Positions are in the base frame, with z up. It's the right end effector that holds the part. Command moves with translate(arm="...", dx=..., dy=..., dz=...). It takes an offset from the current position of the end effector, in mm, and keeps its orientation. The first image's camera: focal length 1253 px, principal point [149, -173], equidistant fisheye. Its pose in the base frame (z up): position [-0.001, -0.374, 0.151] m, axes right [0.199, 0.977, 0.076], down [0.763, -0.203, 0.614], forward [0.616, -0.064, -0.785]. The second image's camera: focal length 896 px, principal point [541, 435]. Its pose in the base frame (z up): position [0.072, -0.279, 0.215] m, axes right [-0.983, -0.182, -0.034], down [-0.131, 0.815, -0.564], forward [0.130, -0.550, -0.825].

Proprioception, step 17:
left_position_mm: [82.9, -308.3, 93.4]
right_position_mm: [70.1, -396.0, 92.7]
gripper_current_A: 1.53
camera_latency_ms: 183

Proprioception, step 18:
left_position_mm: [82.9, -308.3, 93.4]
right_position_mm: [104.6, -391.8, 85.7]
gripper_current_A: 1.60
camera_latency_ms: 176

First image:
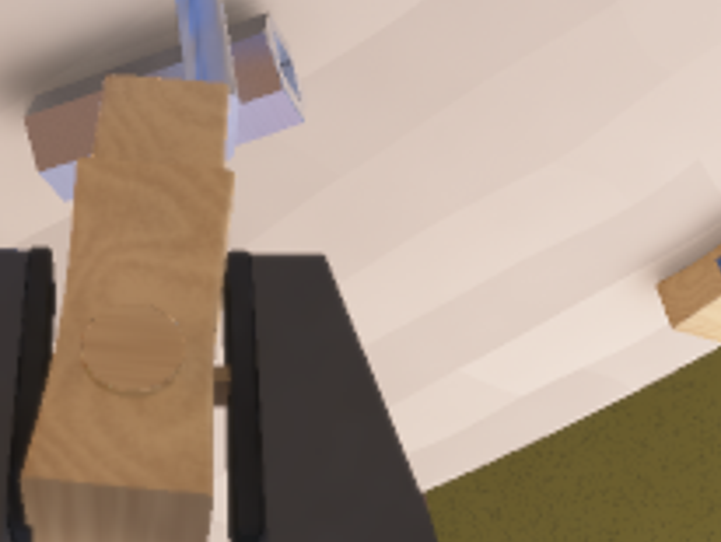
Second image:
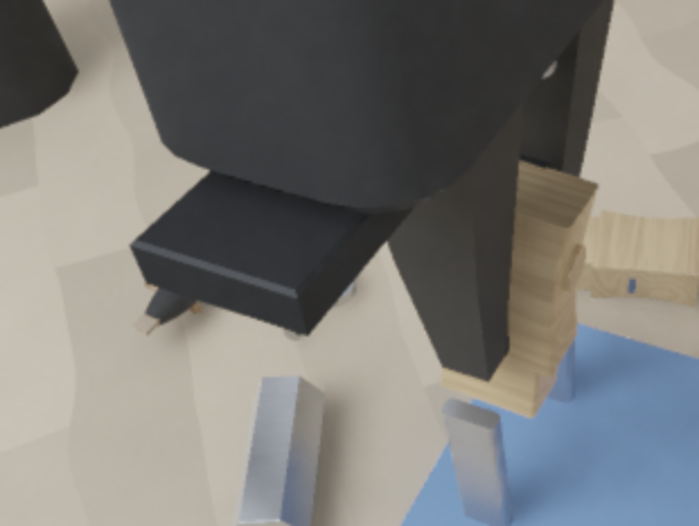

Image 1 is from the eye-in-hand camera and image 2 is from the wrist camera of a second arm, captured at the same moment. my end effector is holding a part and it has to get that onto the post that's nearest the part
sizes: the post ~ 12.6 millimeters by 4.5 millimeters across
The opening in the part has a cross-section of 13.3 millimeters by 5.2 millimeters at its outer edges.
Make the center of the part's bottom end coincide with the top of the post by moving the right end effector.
translate(arm="right", dx=5.1, dy=5.4, dz=-4.4)

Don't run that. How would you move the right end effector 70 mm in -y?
translate(arm="right", dx=0.0, dy=-70.0, dz=0.0)
